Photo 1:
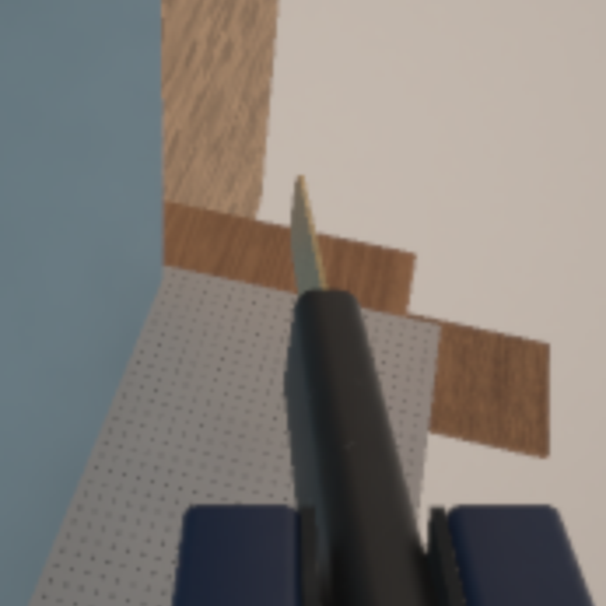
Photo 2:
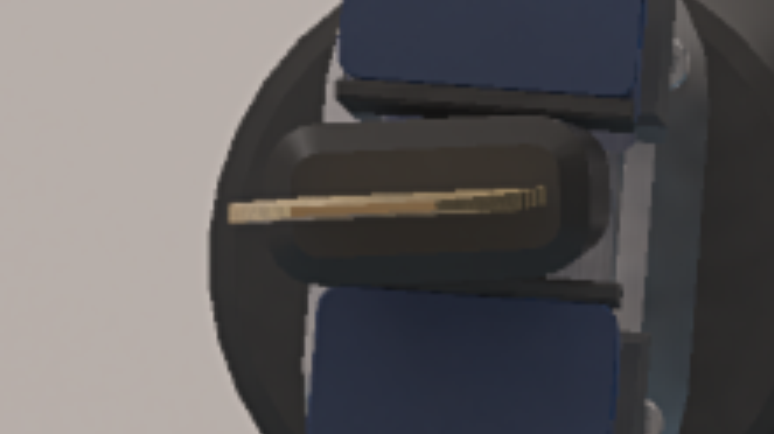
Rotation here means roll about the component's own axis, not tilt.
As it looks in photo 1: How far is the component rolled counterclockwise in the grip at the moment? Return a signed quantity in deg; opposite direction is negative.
-7
